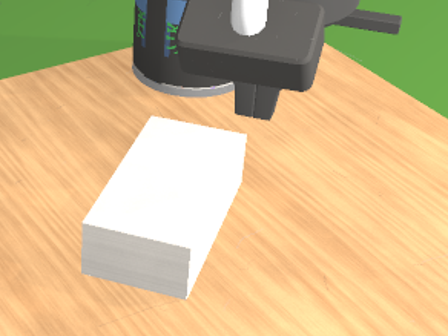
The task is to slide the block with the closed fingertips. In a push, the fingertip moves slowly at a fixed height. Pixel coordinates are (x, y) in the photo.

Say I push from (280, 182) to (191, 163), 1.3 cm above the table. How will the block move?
It slides, and turns counterclockwise by about 30° (seen from above).
